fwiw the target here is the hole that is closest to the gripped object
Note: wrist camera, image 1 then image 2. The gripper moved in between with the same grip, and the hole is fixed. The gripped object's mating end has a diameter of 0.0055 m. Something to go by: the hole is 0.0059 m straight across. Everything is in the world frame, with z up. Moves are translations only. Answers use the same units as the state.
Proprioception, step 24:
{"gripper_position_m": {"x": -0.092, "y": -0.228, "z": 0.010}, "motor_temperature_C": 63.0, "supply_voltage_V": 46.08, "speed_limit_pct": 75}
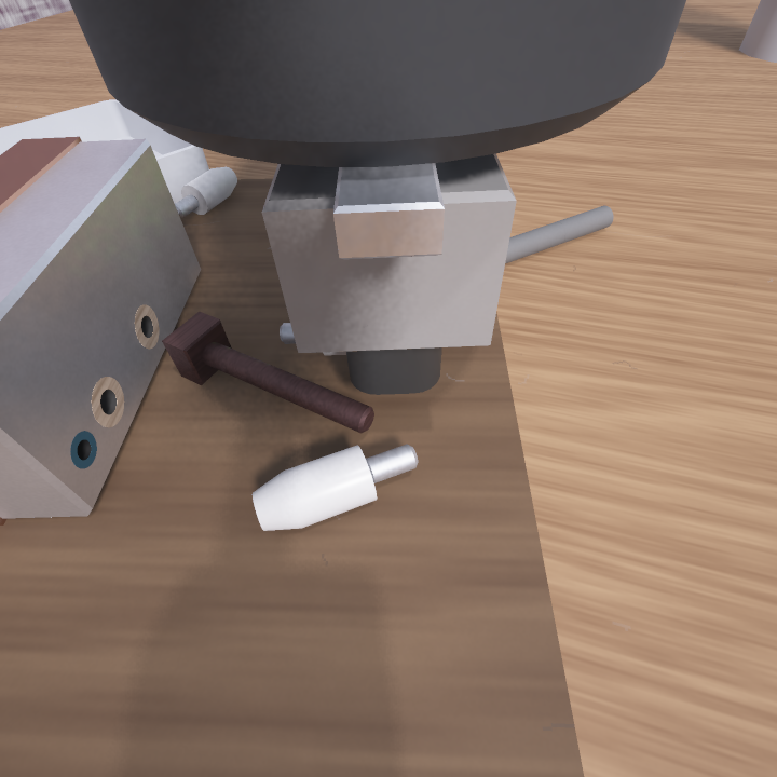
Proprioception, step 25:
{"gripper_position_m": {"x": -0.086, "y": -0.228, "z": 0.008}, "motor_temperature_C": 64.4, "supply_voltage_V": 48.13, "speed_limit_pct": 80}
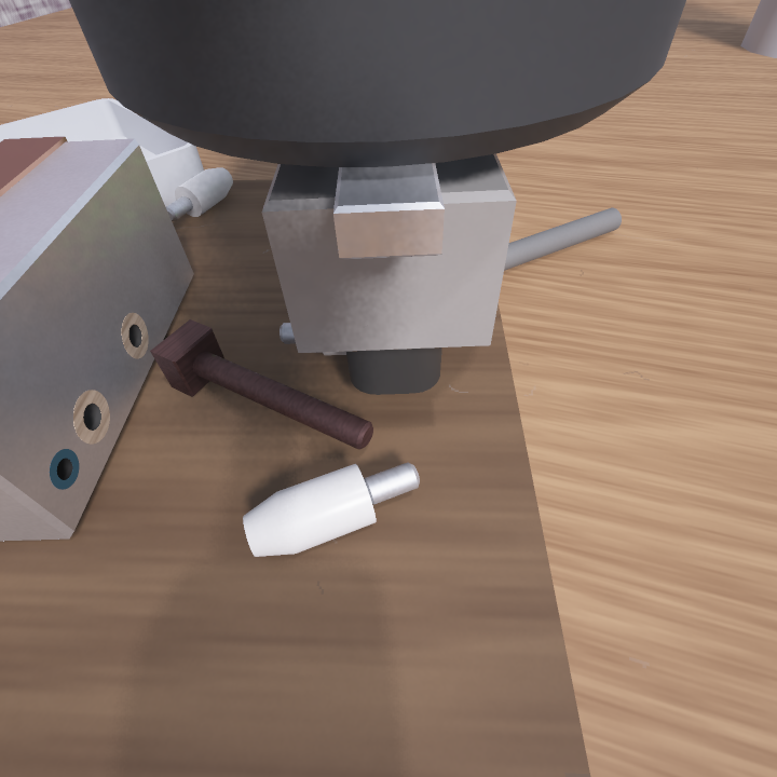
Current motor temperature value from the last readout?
64.4 C
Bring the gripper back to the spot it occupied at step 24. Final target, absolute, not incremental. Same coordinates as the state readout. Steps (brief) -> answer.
Now at {"x": -0.086, "y": -0.228, "z": 0.008}
Move by {"x": -0.006, "y": 0.000, "z": 0.002}
x: -0.086 - 0.006 = -0.092
y: -0.228 + 0.000 = -0.228
z: 0.008 + 0.002 = 0.010
Answer: {"x": -0.092, "y": -0.228, "z": 0.010}
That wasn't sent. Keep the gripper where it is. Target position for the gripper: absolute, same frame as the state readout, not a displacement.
{"x": -0.086, "y": -0.228, "z": 0.008}
